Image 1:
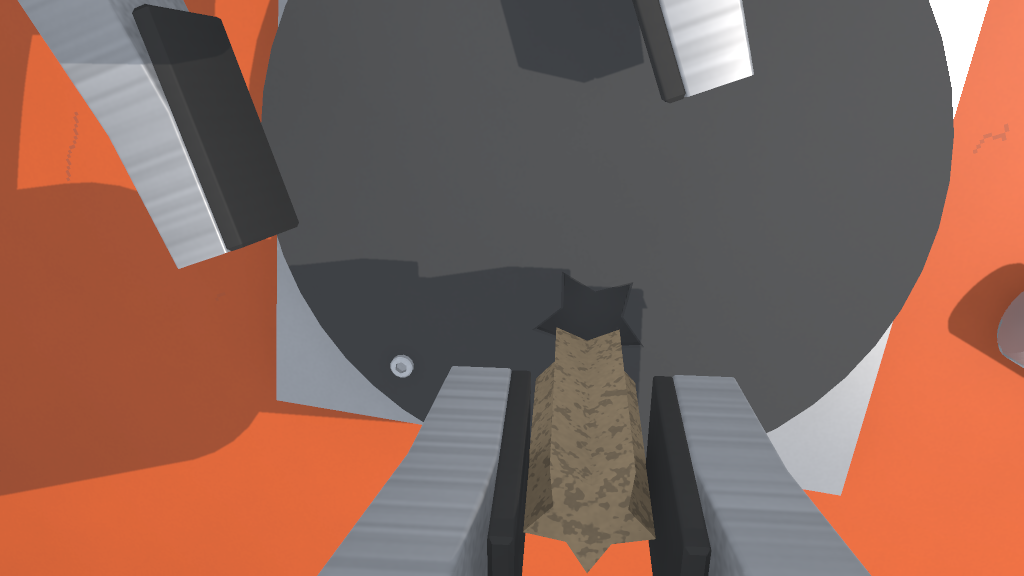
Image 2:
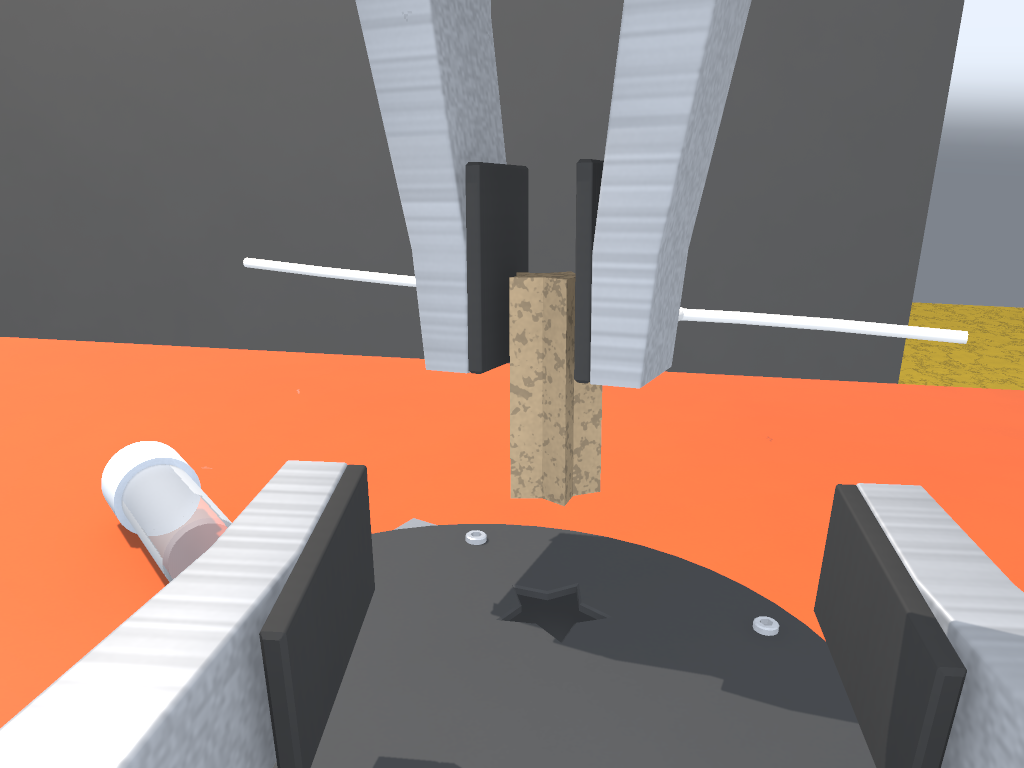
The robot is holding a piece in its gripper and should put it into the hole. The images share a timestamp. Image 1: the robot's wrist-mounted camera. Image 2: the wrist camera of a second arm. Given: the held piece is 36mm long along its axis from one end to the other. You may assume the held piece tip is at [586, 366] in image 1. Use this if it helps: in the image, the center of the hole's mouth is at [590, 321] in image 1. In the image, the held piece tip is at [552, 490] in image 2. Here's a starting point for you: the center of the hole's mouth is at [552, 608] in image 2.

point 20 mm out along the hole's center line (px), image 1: [584, 370]
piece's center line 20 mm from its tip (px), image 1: [587, 439]
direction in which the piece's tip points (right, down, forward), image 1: [0.07, -0.39, 0.92]
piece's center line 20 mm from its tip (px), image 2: [552, 372]
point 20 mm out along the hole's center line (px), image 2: [558, 504]
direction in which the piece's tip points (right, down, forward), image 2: [0.00, 0.98, 0.21]
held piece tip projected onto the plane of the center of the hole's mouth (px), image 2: [545, 613]
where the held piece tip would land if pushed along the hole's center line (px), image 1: [593, 310]

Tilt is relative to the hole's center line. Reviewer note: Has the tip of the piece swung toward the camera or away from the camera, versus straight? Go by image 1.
The tip has swung 2° toward the camera.

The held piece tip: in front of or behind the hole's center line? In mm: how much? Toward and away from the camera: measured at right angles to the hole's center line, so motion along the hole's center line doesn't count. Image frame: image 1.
2.3 mm in front

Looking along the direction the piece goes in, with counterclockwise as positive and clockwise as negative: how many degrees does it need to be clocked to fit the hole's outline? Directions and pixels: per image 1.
-6°

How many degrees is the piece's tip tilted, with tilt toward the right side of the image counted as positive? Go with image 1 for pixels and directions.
-4°

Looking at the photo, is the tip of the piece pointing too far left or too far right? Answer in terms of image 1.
It's pointing too far left.

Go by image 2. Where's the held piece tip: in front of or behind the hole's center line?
in front

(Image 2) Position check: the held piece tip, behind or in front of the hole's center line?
in front

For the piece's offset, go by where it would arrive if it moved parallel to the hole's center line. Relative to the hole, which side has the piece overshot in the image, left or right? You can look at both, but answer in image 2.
Left

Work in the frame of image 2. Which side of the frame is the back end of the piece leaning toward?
Left

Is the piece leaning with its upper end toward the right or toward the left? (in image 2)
Its upper end is leaning toward the left.
